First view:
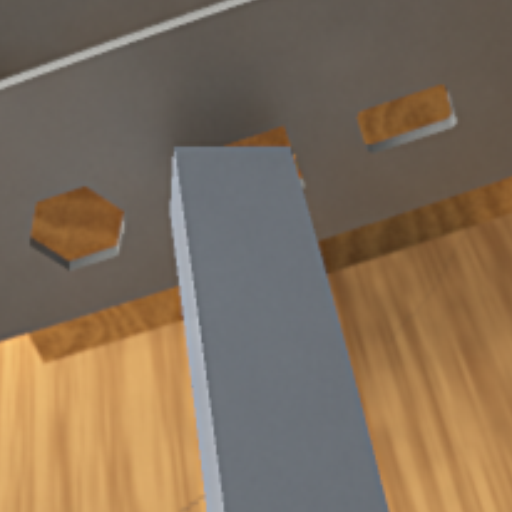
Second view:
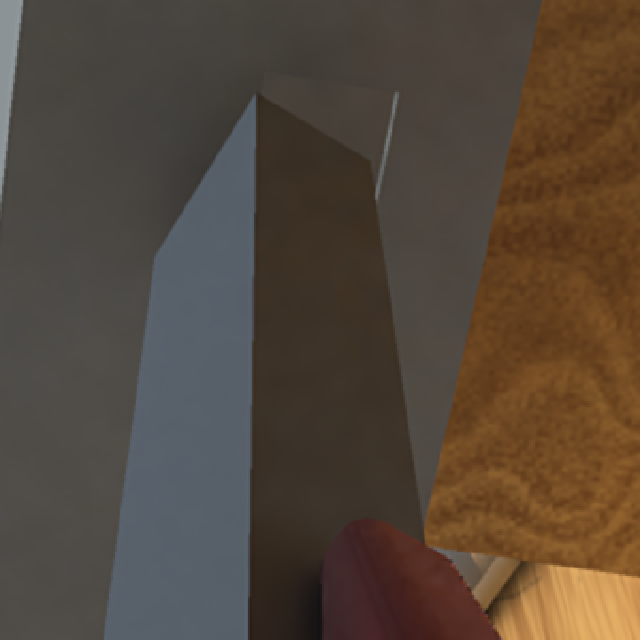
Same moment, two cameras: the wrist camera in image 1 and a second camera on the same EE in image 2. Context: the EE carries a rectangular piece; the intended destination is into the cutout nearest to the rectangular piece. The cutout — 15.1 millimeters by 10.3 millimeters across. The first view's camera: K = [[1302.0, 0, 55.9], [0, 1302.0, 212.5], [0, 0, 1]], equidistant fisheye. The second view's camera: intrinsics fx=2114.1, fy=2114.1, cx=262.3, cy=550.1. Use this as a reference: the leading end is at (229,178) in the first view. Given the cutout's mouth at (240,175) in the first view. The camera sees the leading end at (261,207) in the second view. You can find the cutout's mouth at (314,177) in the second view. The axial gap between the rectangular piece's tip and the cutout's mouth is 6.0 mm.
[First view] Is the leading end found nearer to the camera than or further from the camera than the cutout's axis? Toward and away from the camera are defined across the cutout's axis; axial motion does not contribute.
Nearer
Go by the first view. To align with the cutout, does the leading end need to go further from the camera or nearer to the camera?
Further
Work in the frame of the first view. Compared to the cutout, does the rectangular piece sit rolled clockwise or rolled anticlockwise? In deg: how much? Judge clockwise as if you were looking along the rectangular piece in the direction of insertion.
22.1° clockwise
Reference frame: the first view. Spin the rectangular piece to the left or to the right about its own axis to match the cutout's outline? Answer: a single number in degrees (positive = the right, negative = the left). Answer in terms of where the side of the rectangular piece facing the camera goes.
-22.1
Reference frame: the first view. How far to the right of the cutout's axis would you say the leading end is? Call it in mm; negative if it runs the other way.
-2
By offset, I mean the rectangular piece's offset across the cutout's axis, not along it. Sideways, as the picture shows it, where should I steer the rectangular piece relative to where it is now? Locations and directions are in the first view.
Further right
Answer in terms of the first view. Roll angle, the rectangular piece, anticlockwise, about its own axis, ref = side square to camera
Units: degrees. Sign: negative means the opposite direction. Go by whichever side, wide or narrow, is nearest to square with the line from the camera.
-13.9
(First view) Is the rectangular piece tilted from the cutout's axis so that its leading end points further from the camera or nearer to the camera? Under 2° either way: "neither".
neither
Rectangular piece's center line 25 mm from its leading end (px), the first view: (253,299)
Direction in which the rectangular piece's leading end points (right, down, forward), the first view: [0.00, -0.56, 0.83]
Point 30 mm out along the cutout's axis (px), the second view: (324,321)
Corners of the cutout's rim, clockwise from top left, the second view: (264,71), (398,93), (362,279), (233,259)
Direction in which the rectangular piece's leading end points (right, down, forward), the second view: [0.00, -0.47, 0.88]
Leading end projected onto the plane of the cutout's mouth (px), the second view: (261,182)
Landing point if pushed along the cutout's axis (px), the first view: (224,153)
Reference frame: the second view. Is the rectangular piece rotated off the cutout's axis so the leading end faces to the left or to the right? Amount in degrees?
0.0°
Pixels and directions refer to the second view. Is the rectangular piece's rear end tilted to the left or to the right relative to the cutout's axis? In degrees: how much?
0.0°
